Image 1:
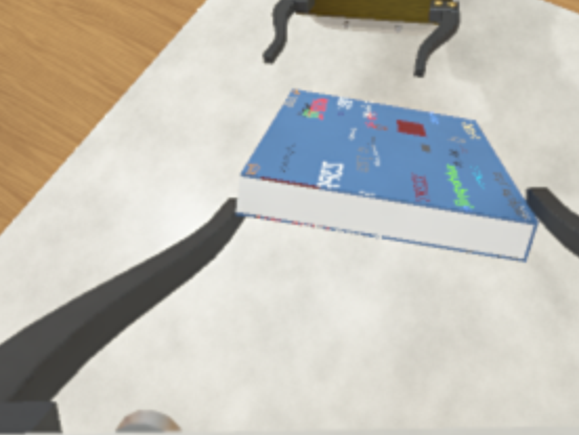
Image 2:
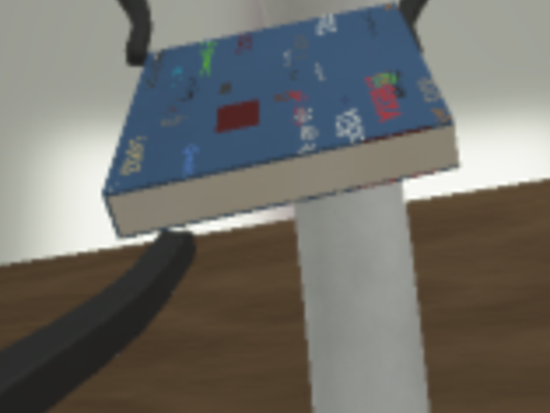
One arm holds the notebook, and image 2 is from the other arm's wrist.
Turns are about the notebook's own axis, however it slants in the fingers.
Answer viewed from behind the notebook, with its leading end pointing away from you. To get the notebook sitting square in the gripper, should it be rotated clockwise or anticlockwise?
anticlockwise
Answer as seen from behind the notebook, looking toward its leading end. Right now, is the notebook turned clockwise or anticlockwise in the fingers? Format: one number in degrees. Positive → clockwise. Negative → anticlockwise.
13
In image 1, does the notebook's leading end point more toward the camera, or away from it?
away
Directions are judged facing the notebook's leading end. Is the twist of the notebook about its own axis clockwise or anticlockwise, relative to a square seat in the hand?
anticlockwise
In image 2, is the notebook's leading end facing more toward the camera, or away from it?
toward
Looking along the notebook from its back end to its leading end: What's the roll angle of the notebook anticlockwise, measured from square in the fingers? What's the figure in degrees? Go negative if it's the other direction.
-13
